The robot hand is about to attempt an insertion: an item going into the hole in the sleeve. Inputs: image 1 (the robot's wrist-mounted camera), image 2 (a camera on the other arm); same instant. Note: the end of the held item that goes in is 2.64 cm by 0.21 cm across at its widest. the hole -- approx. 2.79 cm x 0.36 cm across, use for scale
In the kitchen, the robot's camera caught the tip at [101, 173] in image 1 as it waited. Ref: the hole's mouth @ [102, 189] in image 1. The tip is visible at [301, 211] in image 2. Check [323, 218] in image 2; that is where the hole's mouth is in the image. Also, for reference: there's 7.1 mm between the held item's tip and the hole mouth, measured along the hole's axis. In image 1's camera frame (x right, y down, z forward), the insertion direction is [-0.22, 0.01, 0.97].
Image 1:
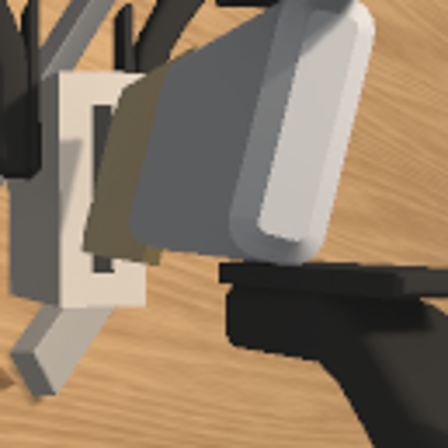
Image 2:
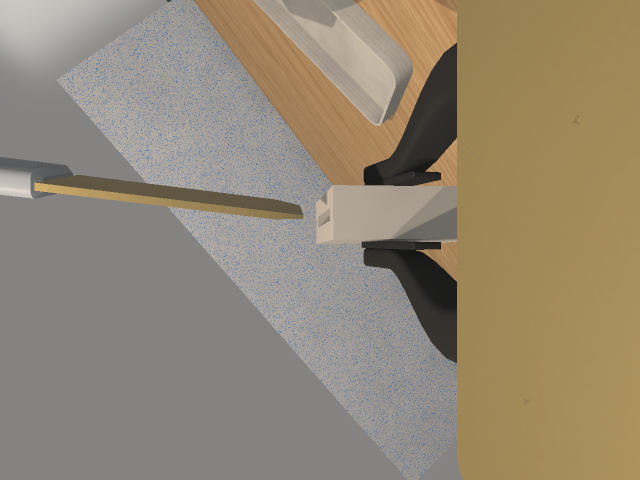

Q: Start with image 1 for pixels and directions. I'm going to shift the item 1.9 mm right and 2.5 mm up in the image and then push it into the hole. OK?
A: No. That move goes the wrong way. Tilt the item's tail end 7° right, pivoting on its tip. Twist it 15° counterclockwise, as seen from its tail end. Move the item 1.9 mm right and 2.5 mm down in the image. Then push it straight in.

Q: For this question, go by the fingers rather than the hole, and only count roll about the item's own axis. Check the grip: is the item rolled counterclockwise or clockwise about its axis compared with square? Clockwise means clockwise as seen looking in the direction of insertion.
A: Clockwise
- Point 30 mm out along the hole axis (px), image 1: [152, 185]
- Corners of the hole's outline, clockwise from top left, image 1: [91, 105], [112, 105], [113, 273], [92, 273]
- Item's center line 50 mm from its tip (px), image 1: [150, 161]
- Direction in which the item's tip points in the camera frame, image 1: [-0.10, 0.01, 0.99]
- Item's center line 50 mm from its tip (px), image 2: [131, 190]
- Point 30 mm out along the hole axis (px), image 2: [225, 218]
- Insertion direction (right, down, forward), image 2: [0.99, -0.01, 0.12]
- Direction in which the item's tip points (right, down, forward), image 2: [0.99, 0.11, 0.12]
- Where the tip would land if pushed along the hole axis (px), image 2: [324, 211]
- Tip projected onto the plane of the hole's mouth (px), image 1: [91, 174]

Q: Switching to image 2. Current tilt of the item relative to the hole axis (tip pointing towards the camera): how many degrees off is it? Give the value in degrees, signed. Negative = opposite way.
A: 1
